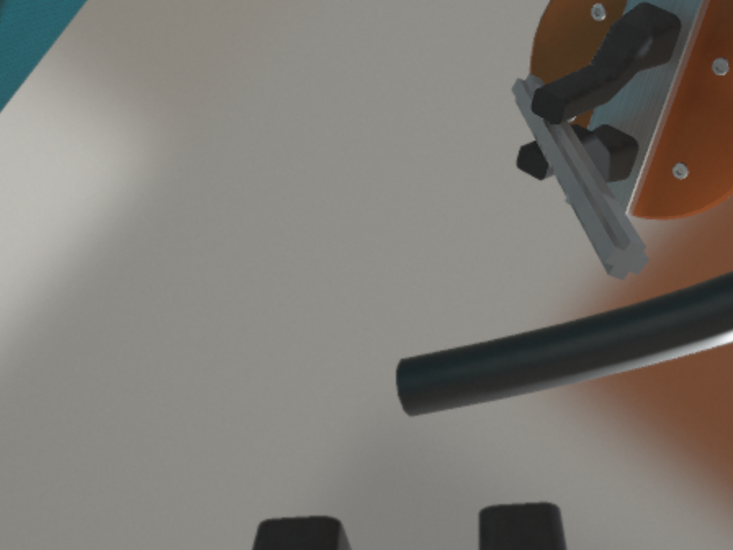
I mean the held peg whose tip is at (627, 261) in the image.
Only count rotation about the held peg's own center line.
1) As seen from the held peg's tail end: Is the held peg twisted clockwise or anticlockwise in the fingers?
Anticlockwise

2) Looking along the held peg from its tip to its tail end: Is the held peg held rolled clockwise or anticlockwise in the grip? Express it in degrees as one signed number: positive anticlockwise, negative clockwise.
-16

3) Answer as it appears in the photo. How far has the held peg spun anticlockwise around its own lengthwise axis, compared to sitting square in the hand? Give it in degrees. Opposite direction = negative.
-16
